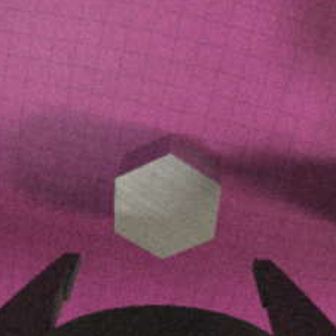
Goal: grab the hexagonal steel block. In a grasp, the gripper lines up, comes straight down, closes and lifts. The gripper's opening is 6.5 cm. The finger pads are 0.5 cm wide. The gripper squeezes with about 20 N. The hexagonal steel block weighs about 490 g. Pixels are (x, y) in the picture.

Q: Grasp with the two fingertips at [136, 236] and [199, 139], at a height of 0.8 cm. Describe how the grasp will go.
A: It's held firmly, and lifts cleanly.
